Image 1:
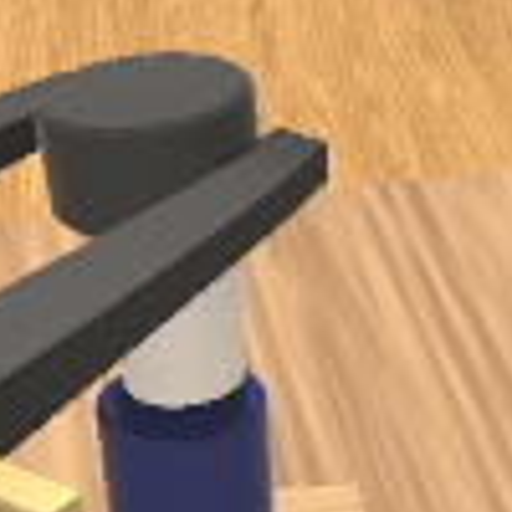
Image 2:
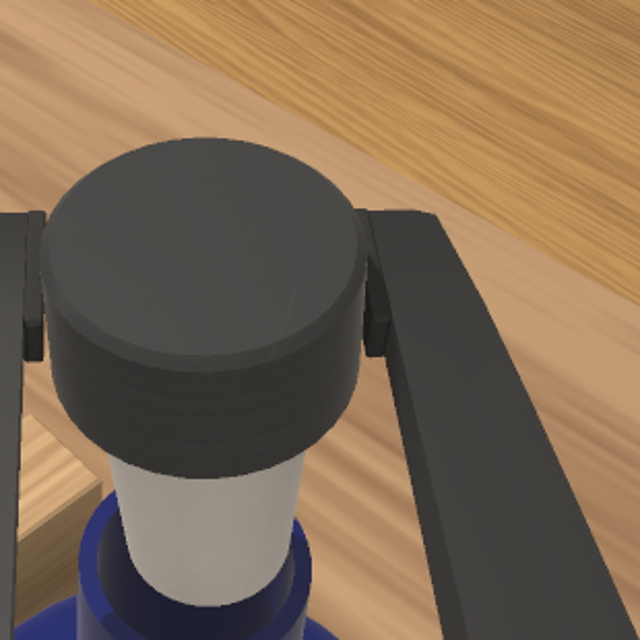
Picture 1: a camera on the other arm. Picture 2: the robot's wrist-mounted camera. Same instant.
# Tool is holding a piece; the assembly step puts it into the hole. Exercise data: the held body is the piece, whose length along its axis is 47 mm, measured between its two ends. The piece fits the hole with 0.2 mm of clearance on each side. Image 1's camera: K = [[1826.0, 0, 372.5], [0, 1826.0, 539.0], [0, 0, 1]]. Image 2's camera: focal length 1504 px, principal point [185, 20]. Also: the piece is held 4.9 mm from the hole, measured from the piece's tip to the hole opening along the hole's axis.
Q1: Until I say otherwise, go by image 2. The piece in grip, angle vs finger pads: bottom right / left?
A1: Right
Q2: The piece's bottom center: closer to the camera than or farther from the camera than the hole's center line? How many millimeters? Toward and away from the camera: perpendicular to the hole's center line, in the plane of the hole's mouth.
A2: Farther, 0.3 mm
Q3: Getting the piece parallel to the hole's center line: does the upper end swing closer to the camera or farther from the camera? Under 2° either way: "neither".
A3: neither
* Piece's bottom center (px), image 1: [185, 376]
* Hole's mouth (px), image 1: [181, 401]
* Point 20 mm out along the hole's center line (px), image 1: [170, 288]
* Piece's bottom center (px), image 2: [208, 532]
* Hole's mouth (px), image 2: [195, 559]
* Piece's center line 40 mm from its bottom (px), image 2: [203, 285]
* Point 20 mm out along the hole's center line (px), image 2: [204, 448]
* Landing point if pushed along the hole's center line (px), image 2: [206, 558]
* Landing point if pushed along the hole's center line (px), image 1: [187, 403]
